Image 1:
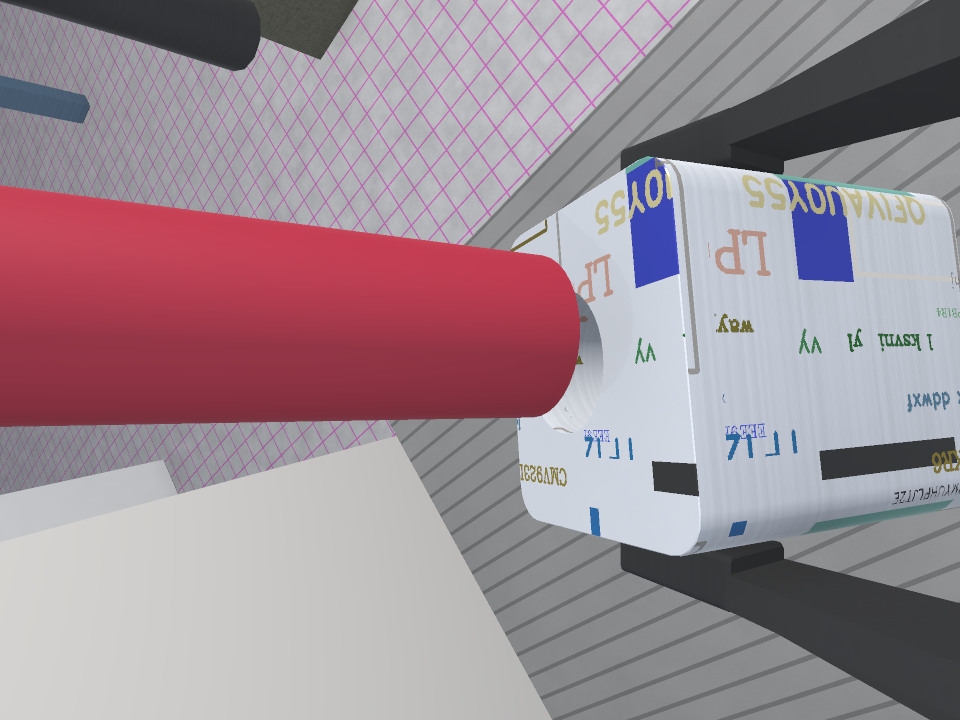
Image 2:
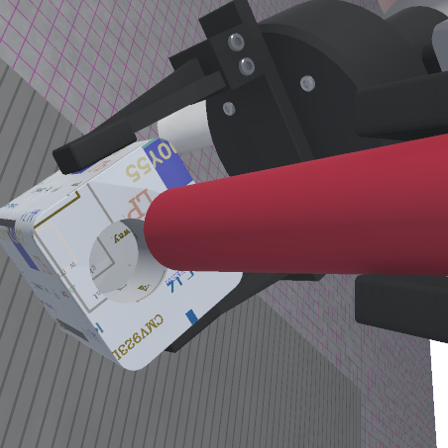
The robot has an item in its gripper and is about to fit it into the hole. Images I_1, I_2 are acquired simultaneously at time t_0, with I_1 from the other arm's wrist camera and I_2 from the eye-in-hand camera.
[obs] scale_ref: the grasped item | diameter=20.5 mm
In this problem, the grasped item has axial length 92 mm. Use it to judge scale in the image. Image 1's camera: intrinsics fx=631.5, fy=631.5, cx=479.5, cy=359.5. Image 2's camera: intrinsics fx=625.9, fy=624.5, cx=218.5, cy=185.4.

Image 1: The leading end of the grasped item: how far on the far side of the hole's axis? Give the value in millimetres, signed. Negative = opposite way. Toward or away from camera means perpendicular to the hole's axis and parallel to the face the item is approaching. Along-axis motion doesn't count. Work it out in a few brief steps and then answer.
Image 1: tip at (530, 336), hole at (562, 361)
Image 2: tip at (181, 228), hole at (130, 261)
Let g be the gap along the axis, d the offset away from image 1's camera, and s the offset downward in image 1
s ≈ -3.5 mm
In image 1 it looks 3.9 mm out along the axis: 0.86 g + 0.51 d + 0.01 s = 3.9
In image 2 it looks 10.3 mm out along the axis: 0.39 g - 0.69 d + 0.61 s = 10.3
Solving: g = 11.4 mm, d = -11.6 mm
So: -11.6
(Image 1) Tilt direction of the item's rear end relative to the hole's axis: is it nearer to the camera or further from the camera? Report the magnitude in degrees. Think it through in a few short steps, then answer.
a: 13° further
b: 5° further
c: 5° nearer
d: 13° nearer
If it were straight, the item would be seen about 62° from end-on
It's seen about 57° from end-on
Its rear end leans 62 - 57 = 5° nearer to the camera, so its tip points further from the camera
So: c
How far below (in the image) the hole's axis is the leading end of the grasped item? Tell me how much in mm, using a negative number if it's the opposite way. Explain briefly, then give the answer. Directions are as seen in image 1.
Tip at (530, 336), hole at (562, 361)
Gap along the axis ≈ 11.4 mm
Pushed straight in, it lands at (606, 336)
Its miss has a component of 24.8 px toward the top of the picture
Scale that way ≈ 7.02 px/mm
Offset = 24.8 / 7.02 = 3.5 mm
So: -3.5
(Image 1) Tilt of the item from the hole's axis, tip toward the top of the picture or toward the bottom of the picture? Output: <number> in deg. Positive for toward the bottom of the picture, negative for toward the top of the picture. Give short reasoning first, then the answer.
Tip at (530, 336)
50 mm back along its center line: (58, 310)
If it were straight, that would be at (66, 337)
The difference has a component of 24.6 px toward the top of the picture
At about 10.84 px/mm, that's 24.6 / 10.84 = 2.3 mm
Its rear end leans asin(2.3 / 50) = 3° that way, so its tip points toward the bottom of the picture
So: 3
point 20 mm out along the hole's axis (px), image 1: (436, 364)
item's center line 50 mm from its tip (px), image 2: (322, 216)
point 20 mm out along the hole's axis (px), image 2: (164, 268)
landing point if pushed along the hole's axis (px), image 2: (161, 227)
